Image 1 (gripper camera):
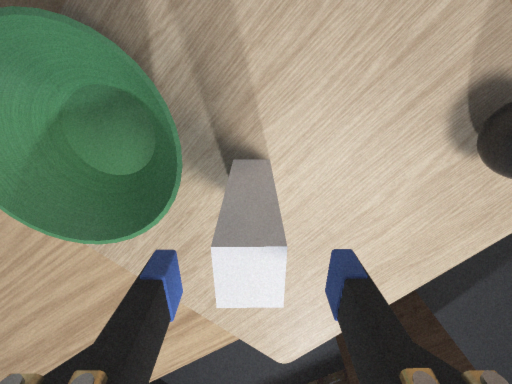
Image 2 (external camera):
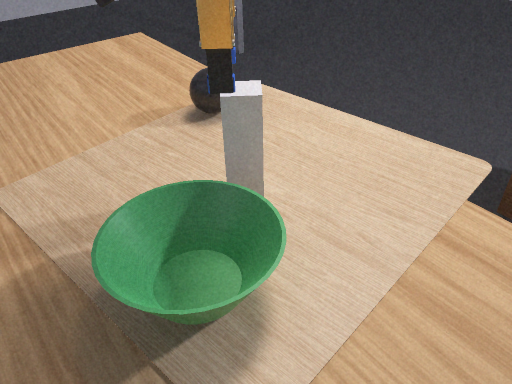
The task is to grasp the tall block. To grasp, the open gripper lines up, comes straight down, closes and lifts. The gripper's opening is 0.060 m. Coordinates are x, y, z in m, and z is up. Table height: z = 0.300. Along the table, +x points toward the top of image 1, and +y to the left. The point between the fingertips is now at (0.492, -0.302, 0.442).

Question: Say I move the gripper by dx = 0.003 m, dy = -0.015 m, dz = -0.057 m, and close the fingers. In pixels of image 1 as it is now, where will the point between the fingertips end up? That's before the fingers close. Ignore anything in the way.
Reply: (278, 201)

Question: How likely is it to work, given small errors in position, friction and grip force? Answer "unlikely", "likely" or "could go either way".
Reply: unlikely
